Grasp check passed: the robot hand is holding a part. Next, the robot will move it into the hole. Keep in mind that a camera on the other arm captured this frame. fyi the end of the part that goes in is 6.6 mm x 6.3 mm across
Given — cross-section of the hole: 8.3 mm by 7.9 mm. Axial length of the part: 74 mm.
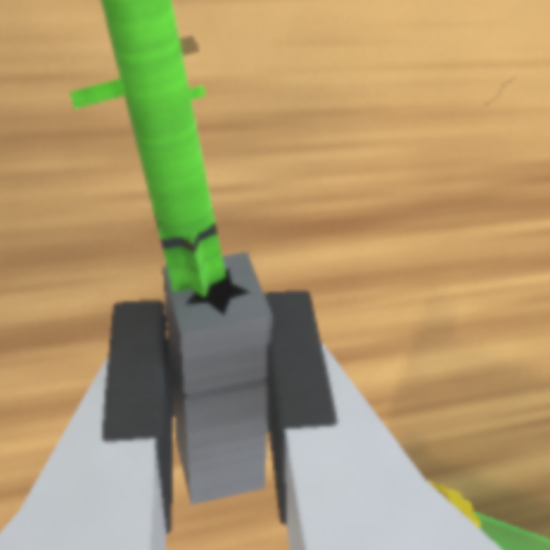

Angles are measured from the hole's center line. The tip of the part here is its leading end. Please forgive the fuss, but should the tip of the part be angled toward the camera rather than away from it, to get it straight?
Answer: No
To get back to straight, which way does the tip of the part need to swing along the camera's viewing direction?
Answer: Away from the camera
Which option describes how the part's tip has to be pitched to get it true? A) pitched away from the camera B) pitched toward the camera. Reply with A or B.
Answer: A
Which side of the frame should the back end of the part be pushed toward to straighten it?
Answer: Right
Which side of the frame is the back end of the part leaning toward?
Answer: Left
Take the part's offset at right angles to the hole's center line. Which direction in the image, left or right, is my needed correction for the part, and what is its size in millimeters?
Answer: Right, 2 mm
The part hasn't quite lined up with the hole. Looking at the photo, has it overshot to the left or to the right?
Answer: It has overshot to the left.
